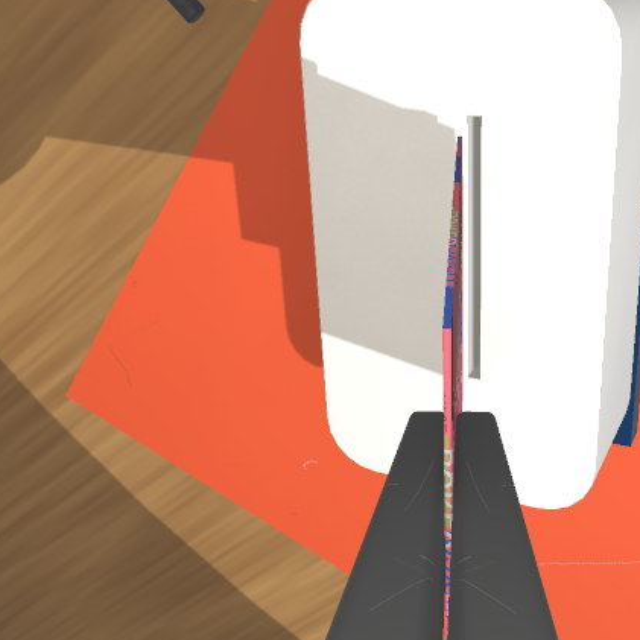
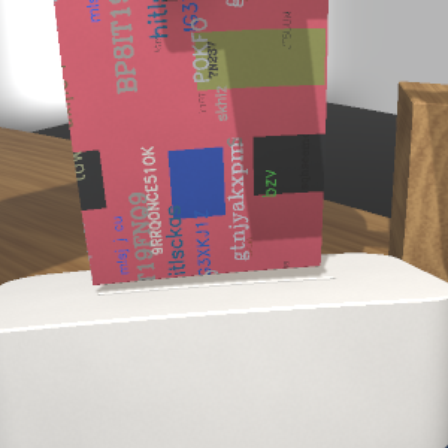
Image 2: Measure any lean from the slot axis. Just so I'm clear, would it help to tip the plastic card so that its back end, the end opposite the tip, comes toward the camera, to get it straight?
No

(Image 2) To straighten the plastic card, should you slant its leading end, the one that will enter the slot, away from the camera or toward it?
toward

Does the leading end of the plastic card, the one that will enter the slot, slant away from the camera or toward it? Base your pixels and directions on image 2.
away

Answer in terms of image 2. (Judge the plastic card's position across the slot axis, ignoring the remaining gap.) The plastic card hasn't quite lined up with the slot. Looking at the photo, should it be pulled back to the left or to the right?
It should be pulled back to the right.

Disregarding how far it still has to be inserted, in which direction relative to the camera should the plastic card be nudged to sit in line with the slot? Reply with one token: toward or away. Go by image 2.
toward

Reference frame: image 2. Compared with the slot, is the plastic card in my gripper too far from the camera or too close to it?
It's too far from the camera.

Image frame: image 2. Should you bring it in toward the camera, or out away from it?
In toward the camera
